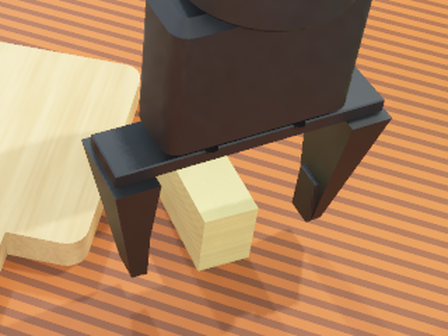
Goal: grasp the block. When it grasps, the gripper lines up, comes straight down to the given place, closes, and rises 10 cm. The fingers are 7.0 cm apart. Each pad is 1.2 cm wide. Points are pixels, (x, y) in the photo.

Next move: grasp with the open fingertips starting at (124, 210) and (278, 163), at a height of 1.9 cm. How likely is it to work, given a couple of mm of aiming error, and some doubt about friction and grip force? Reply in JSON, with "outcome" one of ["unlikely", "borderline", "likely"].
{"outcome": "likely"}
